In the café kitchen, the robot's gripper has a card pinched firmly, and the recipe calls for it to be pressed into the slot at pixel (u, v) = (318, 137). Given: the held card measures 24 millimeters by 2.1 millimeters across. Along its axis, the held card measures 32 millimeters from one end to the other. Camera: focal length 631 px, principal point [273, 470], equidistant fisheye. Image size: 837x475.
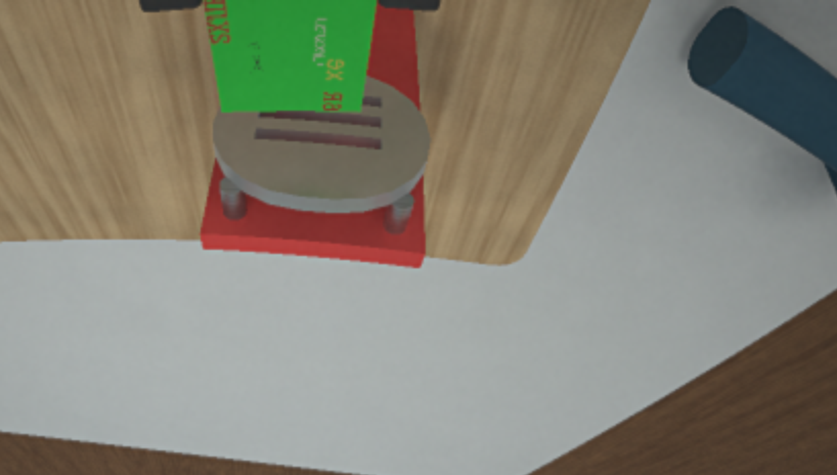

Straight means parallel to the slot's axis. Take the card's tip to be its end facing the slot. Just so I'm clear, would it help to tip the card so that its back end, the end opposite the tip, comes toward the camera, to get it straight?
No
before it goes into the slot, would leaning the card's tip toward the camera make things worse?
no
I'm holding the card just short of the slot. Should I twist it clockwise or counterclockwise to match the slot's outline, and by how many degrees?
Clockwise, 5 degrees.
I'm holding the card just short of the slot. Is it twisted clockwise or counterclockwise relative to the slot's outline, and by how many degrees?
Counterclockwise, 5 degrees.
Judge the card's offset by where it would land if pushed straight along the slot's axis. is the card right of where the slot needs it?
no
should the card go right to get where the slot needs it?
yes
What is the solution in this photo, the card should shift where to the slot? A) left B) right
B
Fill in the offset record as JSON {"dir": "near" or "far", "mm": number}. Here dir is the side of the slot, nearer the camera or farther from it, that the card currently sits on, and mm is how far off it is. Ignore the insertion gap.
{"dir": "near", "mm": 6.8}
